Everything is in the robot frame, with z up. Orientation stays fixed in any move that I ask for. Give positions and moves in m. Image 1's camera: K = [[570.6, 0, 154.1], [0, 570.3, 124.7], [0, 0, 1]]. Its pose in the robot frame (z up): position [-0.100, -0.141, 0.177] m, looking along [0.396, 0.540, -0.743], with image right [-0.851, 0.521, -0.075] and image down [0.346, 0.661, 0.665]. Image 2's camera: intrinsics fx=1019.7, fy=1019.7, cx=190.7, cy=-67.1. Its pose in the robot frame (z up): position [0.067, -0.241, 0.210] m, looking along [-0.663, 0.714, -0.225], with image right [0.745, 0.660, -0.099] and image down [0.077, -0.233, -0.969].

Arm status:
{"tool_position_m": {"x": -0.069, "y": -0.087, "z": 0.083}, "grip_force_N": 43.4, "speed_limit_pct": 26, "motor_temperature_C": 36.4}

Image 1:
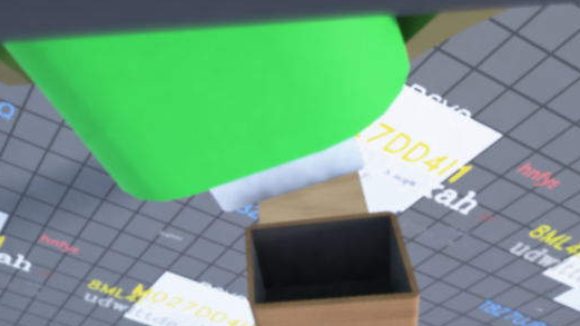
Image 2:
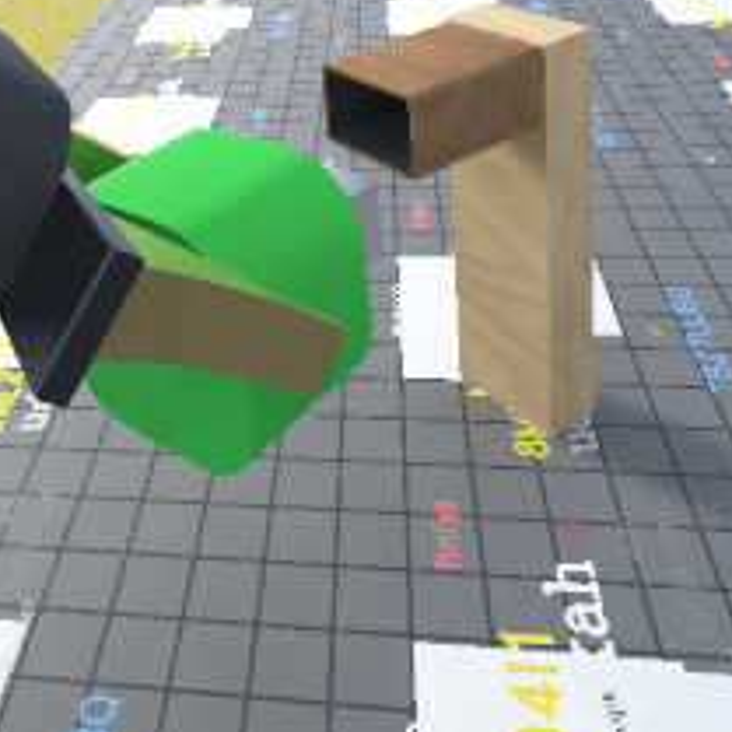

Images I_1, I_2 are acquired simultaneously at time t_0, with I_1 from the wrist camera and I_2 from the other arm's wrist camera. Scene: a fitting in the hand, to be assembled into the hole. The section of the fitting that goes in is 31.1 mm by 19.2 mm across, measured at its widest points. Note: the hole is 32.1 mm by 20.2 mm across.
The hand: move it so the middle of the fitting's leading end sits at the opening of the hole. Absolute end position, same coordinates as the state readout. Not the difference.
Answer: {"x": -0.069, "y": -0.069, "z": 0.097}
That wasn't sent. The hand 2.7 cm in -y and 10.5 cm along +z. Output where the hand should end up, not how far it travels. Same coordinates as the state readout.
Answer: {"x": -0.069, "y": -0.114, "z": 0.188}
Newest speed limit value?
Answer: 26%
